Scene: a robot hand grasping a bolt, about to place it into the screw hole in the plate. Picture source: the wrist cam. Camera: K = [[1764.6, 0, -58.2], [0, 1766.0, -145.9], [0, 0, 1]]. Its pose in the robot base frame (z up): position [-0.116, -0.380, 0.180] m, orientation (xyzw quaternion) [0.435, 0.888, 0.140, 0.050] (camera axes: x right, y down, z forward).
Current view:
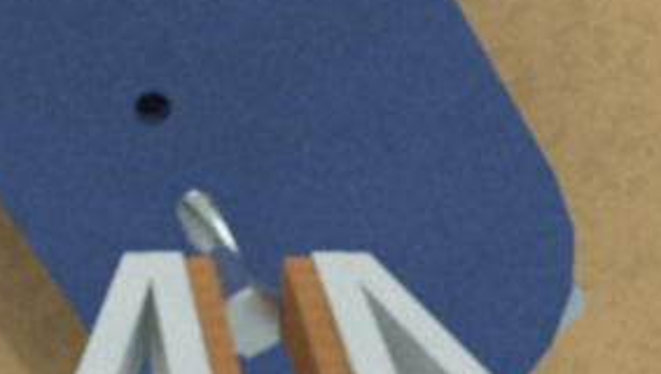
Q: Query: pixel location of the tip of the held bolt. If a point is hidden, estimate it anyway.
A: (196, 208)
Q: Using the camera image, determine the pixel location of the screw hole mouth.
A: (152, 109)
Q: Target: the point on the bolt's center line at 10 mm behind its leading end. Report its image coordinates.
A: (224, 270)
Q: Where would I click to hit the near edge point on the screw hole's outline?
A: (147, 92)
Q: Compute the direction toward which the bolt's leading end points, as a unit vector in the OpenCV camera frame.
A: [-0.06, -0.25, 0.97]
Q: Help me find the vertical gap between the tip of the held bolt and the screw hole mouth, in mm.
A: 24
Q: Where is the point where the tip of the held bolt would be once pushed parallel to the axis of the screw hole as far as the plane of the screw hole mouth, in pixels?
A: (151, 80)
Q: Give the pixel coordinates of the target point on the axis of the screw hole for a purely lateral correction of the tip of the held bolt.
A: (197, 241)
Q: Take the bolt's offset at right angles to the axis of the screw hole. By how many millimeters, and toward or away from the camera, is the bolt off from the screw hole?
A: 3 mm toward the camera.
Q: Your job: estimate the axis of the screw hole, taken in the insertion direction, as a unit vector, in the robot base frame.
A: [0.00, 0.00, -1.00]
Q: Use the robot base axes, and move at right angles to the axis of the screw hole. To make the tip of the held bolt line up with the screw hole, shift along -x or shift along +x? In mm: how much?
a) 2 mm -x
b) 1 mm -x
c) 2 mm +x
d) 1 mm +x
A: c
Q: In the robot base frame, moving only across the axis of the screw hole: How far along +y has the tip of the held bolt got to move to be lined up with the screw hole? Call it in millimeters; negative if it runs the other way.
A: 2
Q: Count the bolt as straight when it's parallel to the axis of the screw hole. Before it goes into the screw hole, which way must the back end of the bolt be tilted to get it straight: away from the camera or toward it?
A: The back end must be tilted 2° away from the camera.
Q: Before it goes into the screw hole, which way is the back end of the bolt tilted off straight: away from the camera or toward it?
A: The back end is tilted 2° toward the camera.
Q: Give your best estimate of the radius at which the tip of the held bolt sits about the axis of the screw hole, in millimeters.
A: 3
